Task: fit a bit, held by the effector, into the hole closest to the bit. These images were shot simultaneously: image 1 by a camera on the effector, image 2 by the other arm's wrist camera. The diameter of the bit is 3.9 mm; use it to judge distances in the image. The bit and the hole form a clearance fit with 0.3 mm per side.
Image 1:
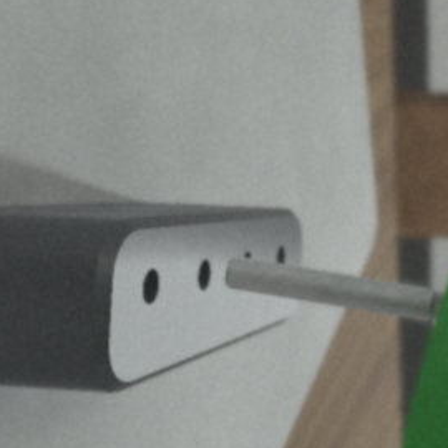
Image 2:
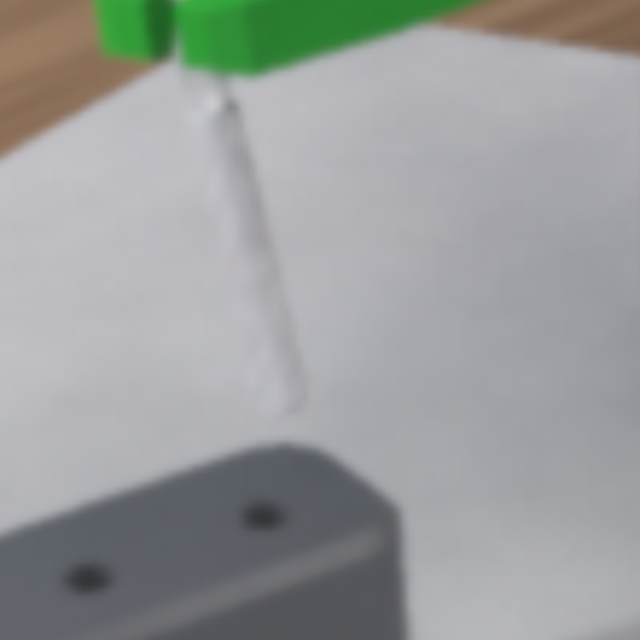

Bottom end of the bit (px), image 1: (229, 271)
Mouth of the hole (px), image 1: (151, 286)
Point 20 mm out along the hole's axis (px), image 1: (309, 294)
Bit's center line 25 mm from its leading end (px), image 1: (434, 305)
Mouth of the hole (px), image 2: (265, 515)
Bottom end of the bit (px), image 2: (286, 405)
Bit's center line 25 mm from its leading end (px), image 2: (211, 104)
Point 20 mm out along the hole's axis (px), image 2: (243, 289)
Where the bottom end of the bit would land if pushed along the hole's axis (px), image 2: (297, 522)
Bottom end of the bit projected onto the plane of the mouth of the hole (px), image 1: (146, 267)

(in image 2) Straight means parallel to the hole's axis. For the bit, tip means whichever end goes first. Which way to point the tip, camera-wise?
Away from the camera.

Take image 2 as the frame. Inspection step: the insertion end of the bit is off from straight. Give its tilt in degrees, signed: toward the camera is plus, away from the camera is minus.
4.0°

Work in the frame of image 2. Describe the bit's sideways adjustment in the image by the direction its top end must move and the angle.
Right, 8.4°

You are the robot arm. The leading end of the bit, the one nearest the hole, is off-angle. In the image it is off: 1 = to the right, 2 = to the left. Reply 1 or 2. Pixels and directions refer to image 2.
1

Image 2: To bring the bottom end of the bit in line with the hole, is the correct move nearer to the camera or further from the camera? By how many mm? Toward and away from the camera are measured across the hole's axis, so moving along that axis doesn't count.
Further, 2 mm

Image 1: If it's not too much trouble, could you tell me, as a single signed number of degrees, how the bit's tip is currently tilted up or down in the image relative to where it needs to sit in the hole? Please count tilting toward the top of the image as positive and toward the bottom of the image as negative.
+6.5°

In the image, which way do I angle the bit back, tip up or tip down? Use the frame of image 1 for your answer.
Tip down
